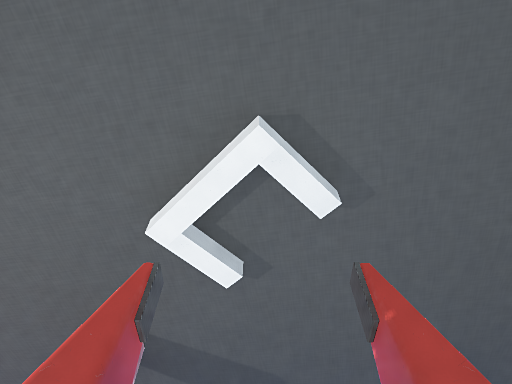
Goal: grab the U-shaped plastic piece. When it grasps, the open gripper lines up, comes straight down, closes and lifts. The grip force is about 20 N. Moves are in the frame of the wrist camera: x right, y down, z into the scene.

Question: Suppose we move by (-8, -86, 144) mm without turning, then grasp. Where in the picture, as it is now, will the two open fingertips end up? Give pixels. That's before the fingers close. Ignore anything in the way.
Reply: (198, 128) and (294, 128)

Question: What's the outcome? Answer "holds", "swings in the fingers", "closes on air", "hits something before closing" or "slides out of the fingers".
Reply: slides out of the fingers

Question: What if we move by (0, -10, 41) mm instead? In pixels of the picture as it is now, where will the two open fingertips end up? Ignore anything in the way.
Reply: (182, 235) and (330, 235)

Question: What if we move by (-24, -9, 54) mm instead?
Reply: (144, 235) and (283, 235)

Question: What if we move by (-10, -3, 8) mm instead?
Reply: (144, 261) and (323, 262)

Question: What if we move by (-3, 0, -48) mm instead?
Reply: (107, 310) and (386, 310)

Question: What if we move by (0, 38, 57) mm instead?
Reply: (188, 314) and (324, 315)

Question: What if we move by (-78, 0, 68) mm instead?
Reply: (63, 246) and (192, 246)

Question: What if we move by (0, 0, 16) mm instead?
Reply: (171, 264) and (341, 264)

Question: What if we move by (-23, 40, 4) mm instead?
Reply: (110, 364) and (295, 364)
